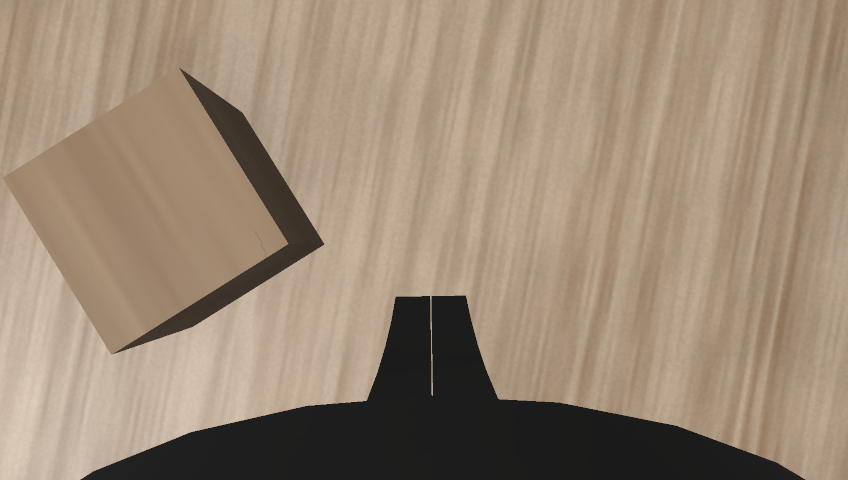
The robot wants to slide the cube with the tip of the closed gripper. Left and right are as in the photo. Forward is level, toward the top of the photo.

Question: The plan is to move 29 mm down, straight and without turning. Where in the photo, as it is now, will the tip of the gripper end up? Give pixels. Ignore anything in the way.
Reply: (430, 305)

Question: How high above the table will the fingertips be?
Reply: -10 mm

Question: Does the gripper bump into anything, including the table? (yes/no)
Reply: yes
